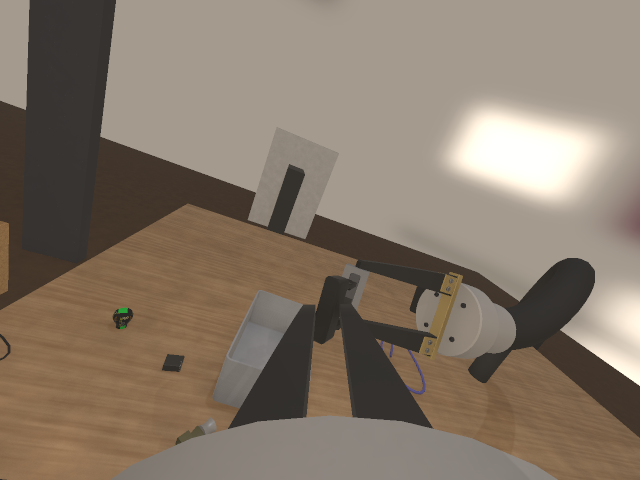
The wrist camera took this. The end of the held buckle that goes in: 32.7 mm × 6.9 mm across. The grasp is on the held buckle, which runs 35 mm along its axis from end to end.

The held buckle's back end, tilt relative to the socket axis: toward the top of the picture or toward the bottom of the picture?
Up
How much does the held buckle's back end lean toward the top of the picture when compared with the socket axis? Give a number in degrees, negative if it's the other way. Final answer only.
2
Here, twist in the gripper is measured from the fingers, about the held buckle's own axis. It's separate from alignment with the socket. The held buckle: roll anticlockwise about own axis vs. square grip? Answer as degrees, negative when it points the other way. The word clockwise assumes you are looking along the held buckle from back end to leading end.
-19
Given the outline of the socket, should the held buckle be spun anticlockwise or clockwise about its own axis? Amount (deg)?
2° clockwise
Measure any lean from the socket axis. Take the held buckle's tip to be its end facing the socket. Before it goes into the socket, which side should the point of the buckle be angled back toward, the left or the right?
It should be angled back toward the left.
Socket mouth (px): [348, 294]
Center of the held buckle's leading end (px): [346, 302]
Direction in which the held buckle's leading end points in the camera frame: [0.43, 0.09, 0.90]
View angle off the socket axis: 10°
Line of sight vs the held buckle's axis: 21°
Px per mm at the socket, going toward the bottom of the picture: 1.3
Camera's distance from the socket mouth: 20.7 cm
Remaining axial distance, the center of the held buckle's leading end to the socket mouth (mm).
Unclear from nearly end-on: probably 20 to 42 mm. A side view would settle it.
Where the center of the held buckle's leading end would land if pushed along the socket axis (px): [348, 294]
